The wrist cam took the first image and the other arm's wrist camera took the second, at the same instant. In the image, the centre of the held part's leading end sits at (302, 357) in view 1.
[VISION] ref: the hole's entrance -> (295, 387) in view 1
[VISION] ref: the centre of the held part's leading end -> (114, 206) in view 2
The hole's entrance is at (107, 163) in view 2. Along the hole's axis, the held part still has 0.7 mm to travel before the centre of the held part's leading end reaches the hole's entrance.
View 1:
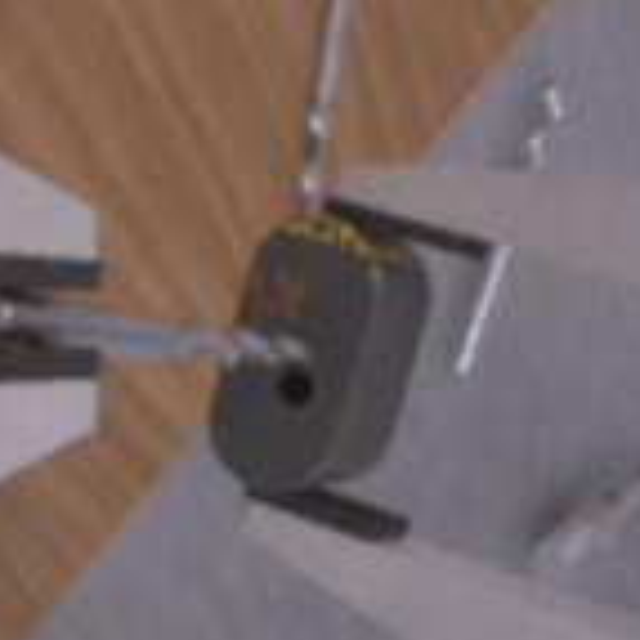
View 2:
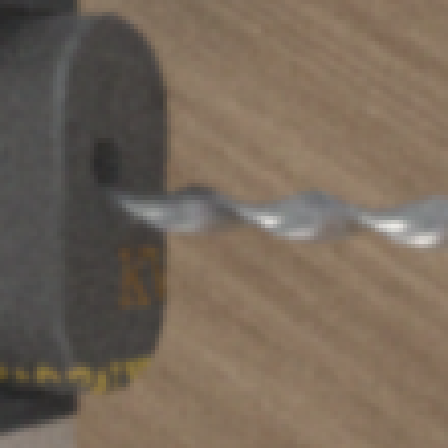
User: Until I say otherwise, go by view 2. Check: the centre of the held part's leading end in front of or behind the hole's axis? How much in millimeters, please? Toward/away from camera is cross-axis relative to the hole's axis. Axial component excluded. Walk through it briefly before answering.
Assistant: View 2: leading end at (114, 206), hole at (107, 163)
View 1: leading end at (302, 357), hole at (295, 387)
Let g be the gap along the axis, d the offset away from view 2's camera, and s the offset downward in view 2
s ≈ 3.3 mm
In view 2 it looks 0.5 mm out along the axis: 0.83 g + 0.56 d - 0.01 s = 0.5
In view 1 it looks -0.7 mm out along the axis: 0.39 g + 0.88 d - 0.26 s = -0.7
Solving: g = 0.7 mm, d = -0.1 mm
Final answer: 0.1 mm in front
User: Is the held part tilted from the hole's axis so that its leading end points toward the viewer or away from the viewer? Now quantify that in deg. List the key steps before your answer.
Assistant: If it were straight, the held part would be seen about 56° from end-on
It's seen about 55° from end-on
Its back end leans 56 - 55 = 1° toward the viewer, so its leading end points away from the viewer
Final answer: 1° away
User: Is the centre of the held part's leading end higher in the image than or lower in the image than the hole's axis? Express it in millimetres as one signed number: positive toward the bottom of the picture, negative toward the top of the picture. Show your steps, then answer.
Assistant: Leading end at (114, 206), hole at (107, 163)
Gap along the axis ≈ 0.7 mm
Pushed straight in, it lands at (106, 206)
Its miss has a component of 42.8 px toward the bottom of the picture
Scale that way ≈ 12.91 px/mm
Offset = 42.8 / 12.91 = 3.3 mm
Final answer: 3.3
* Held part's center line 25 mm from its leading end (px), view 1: (201, 343)
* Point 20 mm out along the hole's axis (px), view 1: (211, 387)
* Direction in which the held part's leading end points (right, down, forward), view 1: [0.22, 0.04, 0.97]
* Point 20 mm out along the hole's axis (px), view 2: (340, 161)
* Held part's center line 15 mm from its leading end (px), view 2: (286, 215)
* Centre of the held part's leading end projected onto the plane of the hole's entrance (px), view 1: (304, 357)
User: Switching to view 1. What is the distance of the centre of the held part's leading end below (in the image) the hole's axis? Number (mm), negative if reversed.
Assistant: -3.2
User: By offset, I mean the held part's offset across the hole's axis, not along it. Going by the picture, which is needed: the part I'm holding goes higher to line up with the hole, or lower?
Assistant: lower
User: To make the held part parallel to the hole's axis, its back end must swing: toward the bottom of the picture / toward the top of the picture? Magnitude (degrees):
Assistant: 2° down
